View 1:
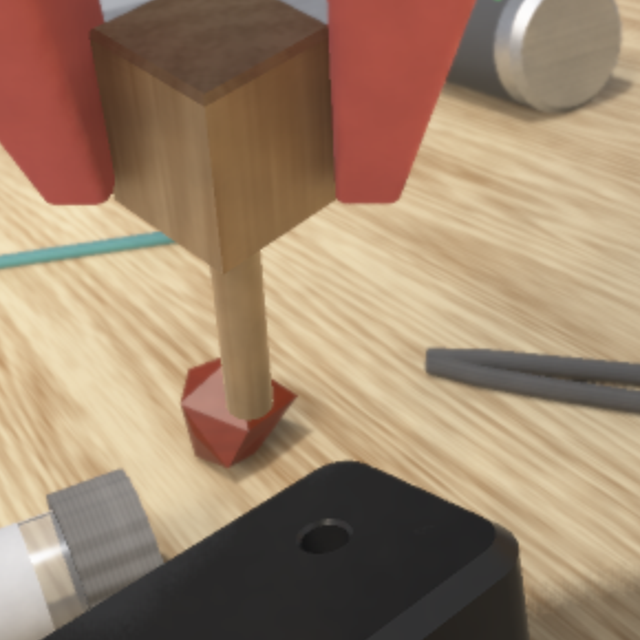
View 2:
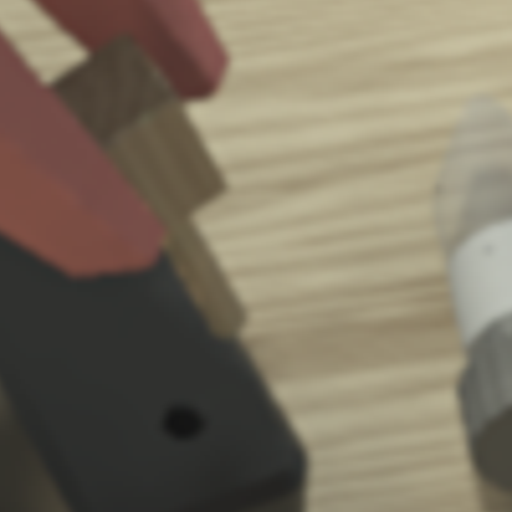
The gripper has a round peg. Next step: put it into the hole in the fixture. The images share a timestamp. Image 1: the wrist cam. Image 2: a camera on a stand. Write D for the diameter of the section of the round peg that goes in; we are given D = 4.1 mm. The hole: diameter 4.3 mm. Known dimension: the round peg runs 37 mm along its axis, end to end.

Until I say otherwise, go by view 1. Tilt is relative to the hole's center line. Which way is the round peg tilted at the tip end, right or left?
Left

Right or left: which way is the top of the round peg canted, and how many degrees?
Right, 5 degrees

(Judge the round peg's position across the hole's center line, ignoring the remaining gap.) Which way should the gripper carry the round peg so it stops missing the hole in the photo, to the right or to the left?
It should carry it to the right.

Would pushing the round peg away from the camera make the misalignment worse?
Yes

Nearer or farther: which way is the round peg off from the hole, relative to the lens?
Farther

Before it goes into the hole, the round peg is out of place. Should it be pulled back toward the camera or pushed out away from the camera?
Pulled back

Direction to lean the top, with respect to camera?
Away from the camera.

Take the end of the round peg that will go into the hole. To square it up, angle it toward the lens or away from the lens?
Toward the lens
